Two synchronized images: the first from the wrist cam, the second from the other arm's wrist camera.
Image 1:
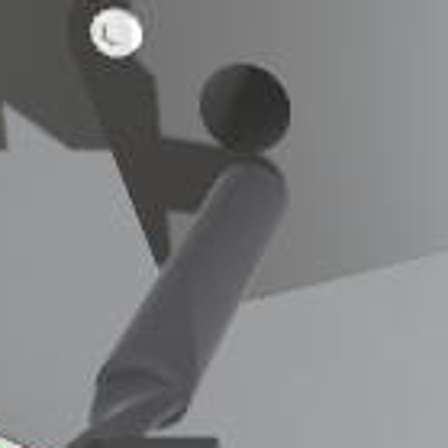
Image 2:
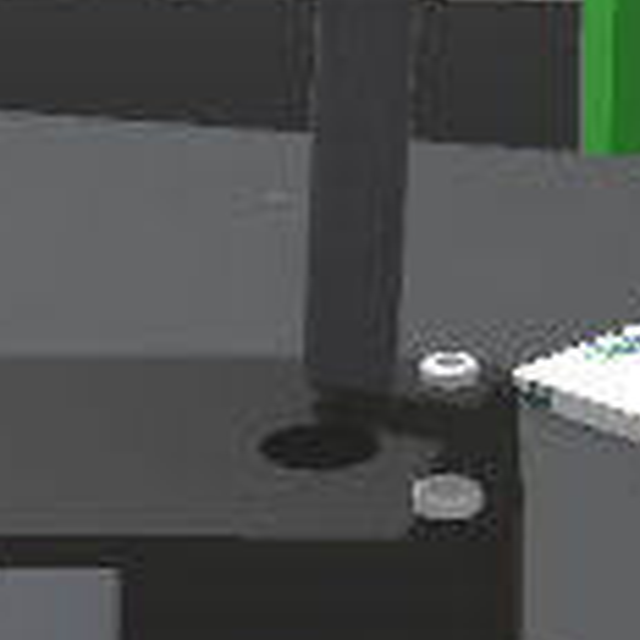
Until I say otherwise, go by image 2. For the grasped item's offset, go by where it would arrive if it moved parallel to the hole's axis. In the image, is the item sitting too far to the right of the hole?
Yes

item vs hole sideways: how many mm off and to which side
2 mm, right

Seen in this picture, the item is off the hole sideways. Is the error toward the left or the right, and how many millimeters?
Toward the right, 2 mm

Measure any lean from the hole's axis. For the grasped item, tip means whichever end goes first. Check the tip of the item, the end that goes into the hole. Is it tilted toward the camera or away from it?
Toward the camera

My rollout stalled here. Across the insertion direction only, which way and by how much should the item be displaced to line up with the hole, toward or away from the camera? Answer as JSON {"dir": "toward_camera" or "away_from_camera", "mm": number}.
{"dir": "toward_camera", "mm": 9}

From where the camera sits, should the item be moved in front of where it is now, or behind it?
in front

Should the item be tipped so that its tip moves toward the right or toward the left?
Its tip should move toward the right.
